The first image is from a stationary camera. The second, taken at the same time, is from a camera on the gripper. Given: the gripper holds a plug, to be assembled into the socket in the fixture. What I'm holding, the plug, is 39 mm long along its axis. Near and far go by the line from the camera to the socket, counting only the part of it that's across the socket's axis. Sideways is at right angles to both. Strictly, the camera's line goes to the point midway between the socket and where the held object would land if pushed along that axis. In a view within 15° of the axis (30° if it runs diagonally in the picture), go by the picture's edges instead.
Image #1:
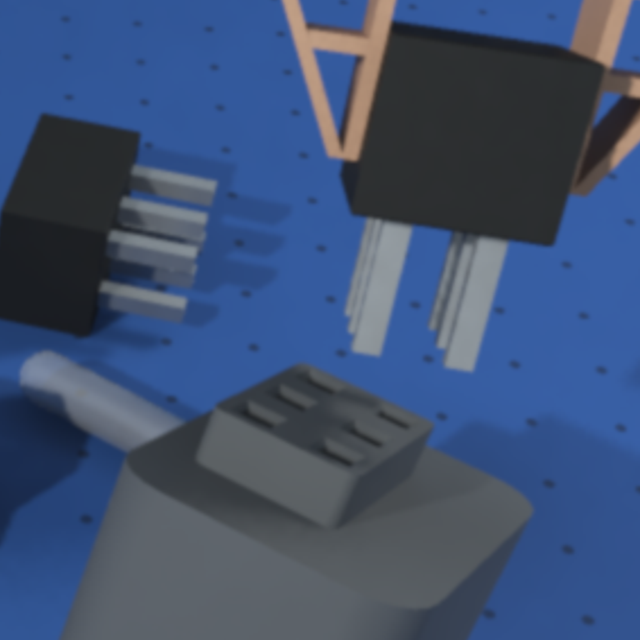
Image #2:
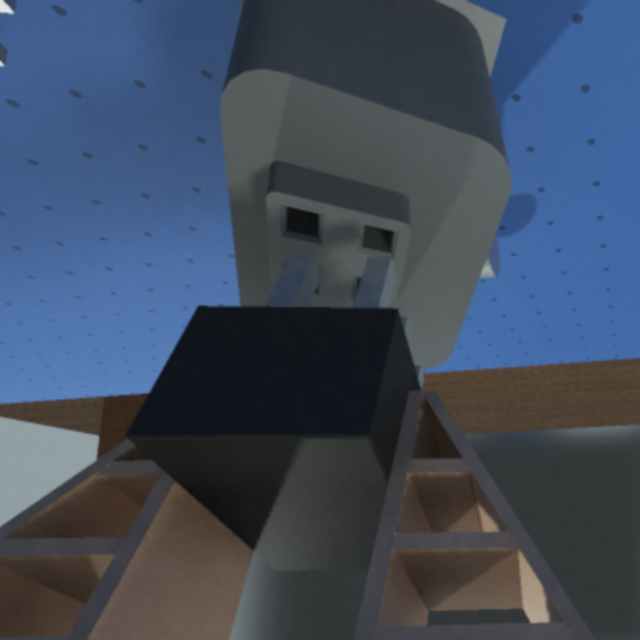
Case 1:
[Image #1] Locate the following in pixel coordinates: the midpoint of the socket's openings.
(329, 415)
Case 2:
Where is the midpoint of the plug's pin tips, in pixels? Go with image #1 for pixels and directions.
(404, 339)
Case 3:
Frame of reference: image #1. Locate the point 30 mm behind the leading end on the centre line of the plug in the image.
(463, 110)
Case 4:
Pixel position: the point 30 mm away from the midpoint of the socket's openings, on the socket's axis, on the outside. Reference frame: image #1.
(417, 208)
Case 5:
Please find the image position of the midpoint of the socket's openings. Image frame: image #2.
(336, 285)
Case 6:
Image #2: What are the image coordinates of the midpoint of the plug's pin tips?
(365, 324)
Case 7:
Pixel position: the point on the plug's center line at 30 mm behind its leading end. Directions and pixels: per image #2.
(326, 465)
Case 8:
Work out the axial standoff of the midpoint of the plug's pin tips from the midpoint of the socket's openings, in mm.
12.8 mm
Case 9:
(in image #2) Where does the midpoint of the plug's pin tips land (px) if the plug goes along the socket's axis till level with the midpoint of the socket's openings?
(364, 274)
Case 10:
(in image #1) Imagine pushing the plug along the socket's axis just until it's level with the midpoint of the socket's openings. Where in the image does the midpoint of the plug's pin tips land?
(367, 423)
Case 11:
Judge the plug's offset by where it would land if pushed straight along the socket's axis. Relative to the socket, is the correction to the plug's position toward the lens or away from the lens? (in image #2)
Away from the lens
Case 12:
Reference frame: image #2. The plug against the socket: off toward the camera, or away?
toward the camera
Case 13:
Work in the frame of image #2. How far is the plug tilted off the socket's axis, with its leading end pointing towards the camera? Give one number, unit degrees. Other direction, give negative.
-3
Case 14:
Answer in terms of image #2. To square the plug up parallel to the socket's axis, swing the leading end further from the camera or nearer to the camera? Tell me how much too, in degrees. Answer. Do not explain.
nearer, 3°
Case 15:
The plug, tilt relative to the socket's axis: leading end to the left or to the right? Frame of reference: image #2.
right
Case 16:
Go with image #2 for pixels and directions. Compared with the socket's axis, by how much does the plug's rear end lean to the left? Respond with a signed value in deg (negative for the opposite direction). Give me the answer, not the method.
10
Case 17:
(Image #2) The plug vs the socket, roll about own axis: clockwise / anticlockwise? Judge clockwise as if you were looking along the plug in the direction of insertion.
anticlockwise
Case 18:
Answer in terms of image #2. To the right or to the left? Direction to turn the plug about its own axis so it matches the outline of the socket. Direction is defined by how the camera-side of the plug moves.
right
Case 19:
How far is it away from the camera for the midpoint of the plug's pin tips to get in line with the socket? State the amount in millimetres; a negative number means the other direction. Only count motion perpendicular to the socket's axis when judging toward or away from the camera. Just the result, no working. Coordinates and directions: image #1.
-2.9
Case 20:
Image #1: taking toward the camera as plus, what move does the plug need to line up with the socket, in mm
+2.9 mm
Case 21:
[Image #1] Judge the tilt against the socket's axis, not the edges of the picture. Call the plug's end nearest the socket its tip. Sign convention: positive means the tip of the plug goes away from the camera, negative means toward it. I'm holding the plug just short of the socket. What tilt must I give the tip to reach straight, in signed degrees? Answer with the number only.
4
